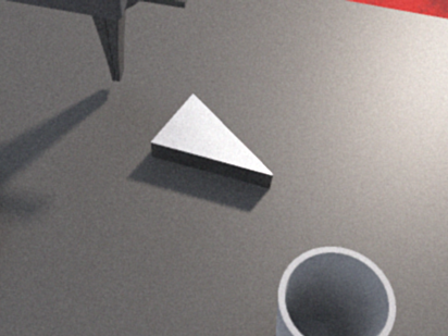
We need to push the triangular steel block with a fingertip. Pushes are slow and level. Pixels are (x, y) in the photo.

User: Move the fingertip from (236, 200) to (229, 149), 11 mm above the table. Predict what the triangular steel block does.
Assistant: It slides, and turns counterclockwise by about 30° (seen from above).

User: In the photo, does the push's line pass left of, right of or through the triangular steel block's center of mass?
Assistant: Right of it

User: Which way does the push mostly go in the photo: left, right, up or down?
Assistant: up
